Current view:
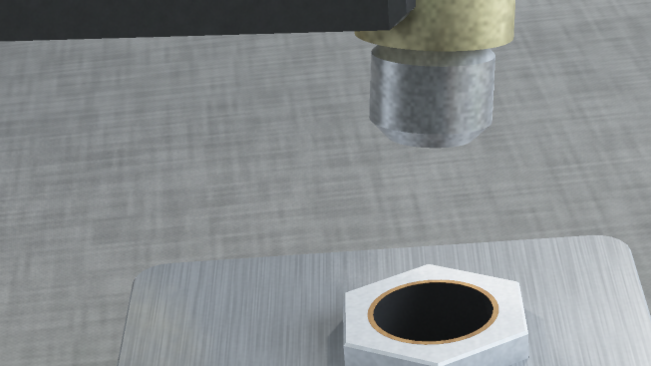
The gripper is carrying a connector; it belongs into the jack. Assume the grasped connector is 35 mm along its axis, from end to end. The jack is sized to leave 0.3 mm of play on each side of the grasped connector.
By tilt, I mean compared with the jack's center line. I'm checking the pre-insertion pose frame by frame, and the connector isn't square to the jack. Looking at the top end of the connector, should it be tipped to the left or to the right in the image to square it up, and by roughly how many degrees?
To the left, about 5.2°
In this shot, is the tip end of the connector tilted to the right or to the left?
It's tilted to the left.
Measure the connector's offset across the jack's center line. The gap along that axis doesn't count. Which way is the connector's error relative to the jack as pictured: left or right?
Right
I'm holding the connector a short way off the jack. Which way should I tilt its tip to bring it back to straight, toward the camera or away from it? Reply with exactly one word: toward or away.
away
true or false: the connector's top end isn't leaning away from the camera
false
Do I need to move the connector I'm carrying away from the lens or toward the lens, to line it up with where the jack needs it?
I need to move it away from the lens.
